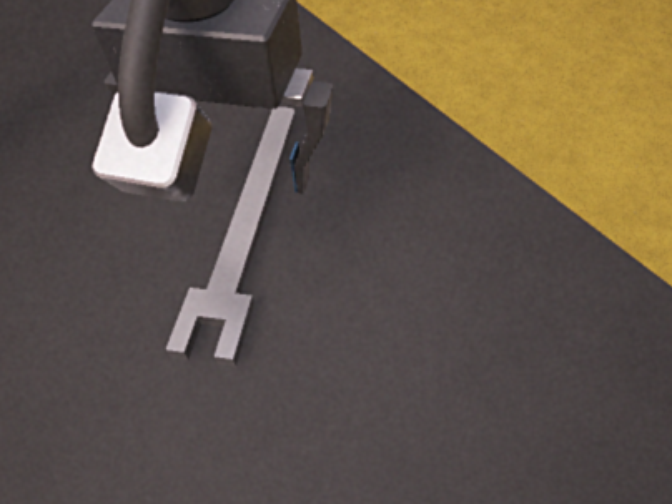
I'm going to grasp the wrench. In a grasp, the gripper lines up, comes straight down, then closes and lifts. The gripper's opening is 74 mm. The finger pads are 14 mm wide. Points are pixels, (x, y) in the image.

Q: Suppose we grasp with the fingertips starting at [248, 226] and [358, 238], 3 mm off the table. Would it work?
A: No
